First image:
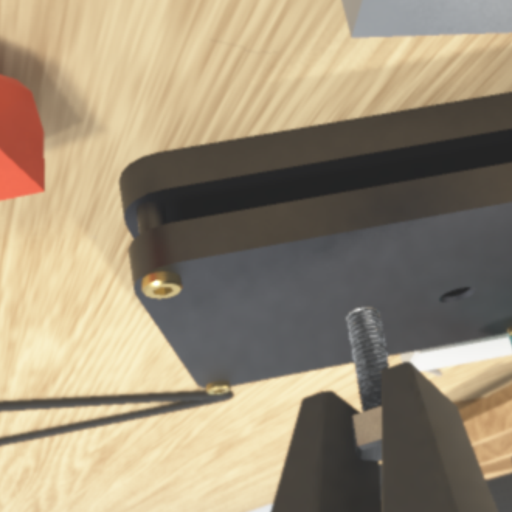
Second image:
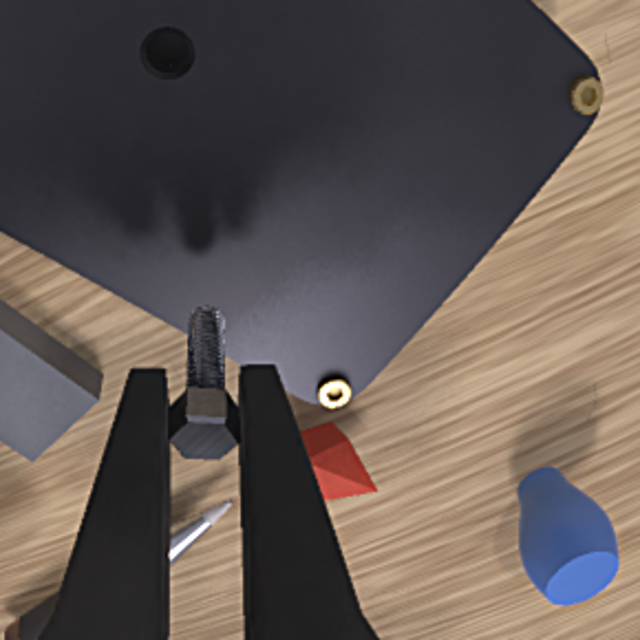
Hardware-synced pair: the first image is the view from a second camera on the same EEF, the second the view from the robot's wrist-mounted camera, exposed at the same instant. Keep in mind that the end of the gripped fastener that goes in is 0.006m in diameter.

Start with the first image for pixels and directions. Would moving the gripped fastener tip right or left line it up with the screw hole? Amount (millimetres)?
right, 18.8 mm
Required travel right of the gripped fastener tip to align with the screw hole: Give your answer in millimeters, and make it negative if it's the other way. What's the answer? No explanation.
+18.8
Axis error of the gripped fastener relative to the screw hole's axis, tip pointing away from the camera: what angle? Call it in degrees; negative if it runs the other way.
+11
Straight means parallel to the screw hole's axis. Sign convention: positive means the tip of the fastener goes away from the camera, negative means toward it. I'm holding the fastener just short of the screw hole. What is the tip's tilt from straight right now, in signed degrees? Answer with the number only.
11
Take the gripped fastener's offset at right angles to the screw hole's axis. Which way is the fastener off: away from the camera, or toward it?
toward
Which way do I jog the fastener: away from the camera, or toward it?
away
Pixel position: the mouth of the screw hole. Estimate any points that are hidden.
[457, 295]
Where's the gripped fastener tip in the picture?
[363, 314]
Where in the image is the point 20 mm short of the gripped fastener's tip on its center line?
[381, 420]
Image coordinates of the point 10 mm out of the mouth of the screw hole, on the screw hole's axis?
[468, 335]
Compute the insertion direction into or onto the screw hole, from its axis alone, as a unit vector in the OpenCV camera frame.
[-0.20, -0.95, 0.26]
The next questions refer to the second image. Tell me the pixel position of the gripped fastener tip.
[206, 318]
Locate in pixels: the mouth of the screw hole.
[167, 53]
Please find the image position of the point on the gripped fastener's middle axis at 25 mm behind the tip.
[204, 439]
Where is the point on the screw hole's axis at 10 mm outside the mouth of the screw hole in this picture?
[166, 65]
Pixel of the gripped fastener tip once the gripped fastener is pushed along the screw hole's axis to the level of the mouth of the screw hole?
[205, 286]
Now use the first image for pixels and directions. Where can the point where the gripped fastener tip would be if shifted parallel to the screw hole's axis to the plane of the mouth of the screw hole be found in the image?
[349, 257]
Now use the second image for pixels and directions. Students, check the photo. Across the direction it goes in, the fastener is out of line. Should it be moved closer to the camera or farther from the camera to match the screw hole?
Closer
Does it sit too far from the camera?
Yes.
